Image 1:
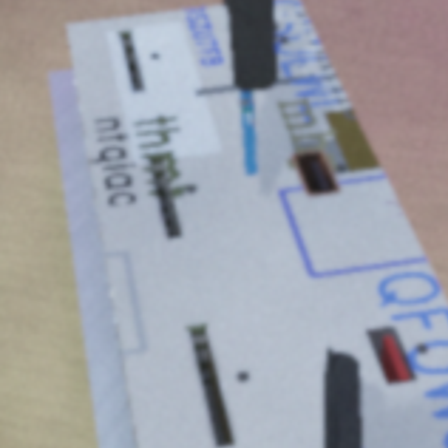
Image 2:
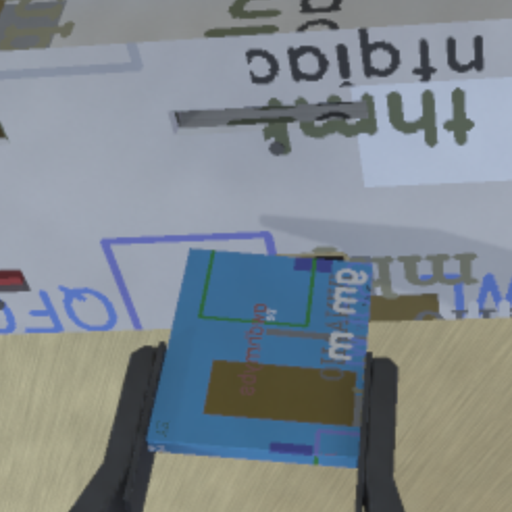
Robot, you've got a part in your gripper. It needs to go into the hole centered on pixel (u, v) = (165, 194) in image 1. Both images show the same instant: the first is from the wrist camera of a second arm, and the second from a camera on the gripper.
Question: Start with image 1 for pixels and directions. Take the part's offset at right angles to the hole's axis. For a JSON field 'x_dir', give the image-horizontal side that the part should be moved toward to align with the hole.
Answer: left
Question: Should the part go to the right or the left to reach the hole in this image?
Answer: The left
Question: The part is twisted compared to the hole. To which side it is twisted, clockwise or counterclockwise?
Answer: Clockwise
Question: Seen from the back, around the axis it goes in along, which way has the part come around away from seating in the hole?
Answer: Clockwise
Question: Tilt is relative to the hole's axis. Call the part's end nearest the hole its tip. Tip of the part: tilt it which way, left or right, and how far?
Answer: 2° to the left
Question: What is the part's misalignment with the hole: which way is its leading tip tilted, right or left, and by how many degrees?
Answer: Right, 2 degrees
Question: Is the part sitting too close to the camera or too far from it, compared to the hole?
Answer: Too far
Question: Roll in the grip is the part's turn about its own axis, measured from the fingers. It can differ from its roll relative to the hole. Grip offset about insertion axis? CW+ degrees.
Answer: +3°
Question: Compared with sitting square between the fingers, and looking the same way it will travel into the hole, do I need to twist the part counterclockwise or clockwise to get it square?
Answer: counterclockwise
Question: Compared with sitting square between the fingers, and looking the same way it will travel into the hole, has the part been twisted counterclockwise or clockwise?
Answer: clockwise
